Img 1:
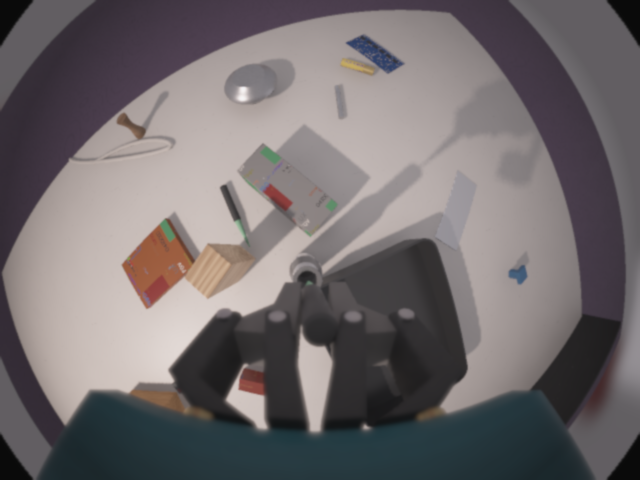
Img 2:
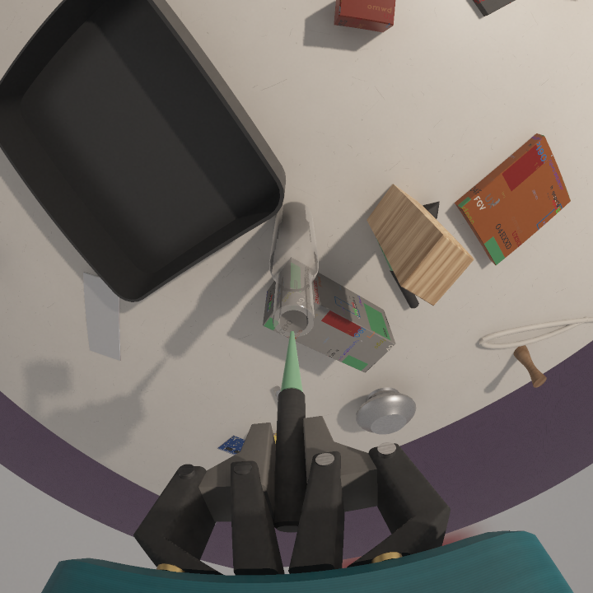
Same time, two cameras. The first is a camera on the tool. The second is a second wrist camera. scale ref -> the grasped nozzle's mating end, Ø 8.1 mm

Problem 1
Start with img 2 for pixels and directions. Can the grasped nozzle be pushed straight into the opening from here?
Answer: Yes. It's lined up and straight, so guide it straight in.
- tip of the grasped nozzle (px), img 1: [308, 282]
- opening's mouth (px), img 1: [307, 280]
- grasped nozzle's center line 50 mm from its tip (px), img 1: [313, 302]
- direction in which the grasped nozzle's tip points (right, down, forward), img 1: [-0.08, 0.03, 1.00]
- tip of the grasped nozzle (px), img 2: [292, 332]
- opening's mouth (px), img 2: [293, 321]
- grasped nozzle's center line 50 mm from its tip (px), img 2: [291, 434]
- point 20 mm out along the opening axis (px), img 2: [293, 353]
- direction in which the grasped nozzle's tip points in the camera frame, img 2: [0.00, -0.56, 0.83]
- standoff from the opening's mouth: 6.9 mm
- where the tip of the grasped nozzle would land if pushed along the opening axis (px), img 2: [292, 322]
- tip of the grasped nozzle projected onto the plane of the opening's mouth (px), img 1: [308, 280]
